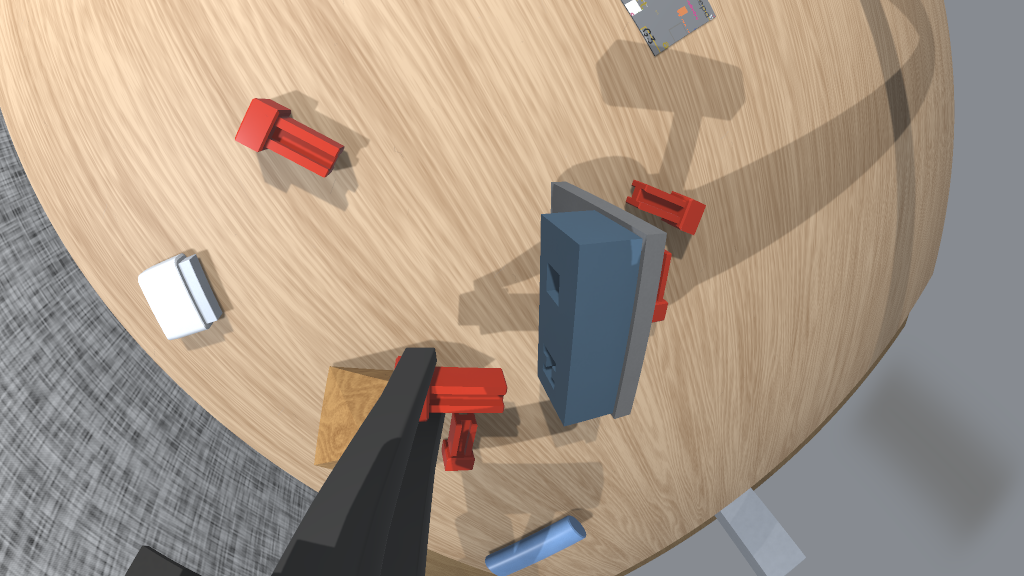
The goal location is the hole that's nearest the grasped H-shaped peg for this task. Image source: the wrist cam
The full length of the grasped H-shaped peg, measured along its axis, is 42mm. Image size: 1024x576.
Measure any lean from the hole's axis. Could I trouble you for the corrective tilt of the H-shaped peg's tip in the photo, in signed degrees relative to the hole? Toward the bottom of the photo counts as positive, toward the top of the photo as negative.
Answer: -11°
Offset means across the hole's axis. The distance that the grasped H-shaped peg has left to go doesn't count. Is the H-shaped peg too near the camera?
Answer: No
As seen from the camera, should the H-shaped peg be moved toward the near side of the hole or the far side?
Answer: near
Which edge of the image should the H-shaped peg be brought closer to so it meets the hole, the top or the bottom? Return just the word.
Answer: top
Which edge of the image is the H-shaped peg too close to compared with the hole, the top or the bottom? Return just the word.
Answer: bottom
